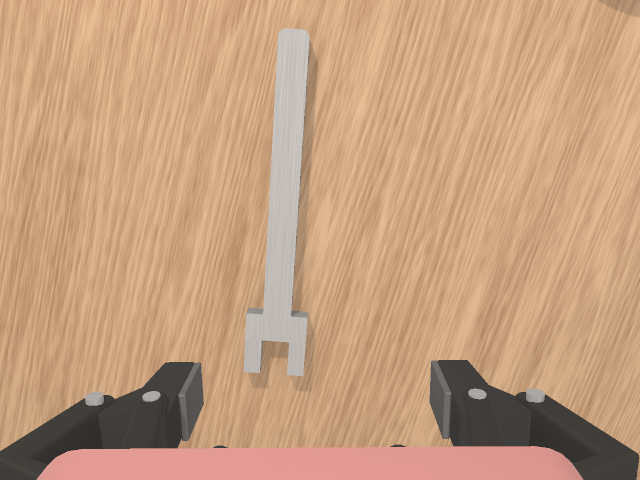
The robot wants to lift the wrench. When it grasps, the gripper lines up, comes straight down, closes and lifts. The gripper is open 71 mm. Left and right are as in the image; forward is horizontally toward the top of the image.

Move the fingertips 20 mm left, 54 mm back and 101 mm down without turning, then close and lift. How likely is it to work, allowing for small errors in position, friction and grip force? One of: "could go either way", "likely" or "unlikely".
could go either way

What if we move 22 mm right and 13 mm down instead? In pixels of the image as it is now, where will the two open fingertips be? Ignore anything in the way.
[275, 365] and [487, 363]

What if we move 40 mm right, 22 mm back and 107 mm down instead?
[328, 321] and [466, 319]

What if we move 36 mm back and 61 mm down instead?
[237, 389] and [399, 388]

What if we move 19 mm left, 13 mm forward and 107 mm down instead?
[211, 254] and [353, 253]

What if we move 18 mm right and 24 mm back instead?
[260, 451] and [481, 449]

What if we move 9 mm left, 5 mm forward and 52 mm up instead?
[109, 478] and [436, 476]

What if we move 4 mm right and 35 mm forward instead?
[211, 277] and [449, 275]

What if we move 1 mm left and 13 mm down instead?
[209, 364] and [420, 363]
